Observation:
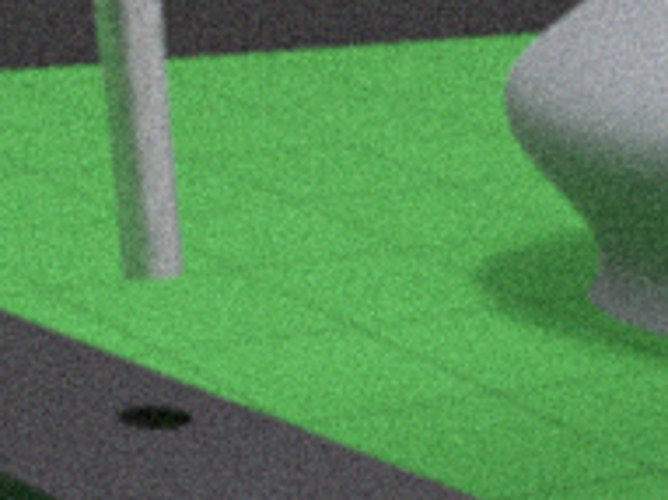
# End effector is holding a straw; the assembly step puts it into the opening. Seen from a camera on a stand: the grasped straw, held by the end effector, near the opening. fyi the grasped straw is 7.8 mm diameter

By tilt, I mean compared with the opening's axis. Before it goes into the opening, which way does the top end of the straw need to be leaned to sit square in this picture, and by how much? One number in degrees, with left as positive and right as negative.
-8°

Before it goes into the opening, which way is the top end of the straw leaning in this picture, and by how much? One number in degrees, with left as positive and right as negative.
8°

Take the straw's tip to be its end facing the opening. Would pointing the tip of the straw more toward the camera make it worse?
Yes

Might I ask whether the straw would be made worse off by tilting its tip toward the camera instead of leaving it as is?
Yes

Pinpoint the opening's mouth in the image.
[155, 417]

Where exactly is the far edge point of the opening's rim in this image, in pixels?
[155, 405]

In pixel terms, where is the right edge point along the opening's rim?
[193, 419]

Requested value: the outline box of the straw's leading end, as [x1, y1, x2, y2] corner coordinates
[122, 268, 184, 280]

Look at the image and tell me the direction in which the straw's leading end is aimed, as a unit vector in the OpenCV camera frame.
[0.09, 0.95, 0.30]

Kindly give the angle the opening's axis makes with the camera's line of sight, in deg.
71 degrees

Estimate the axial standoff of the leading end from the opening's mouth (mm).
18.6 mm

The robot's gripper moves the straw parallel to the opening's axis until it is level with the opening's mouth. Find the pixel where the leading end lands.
[146, 415]
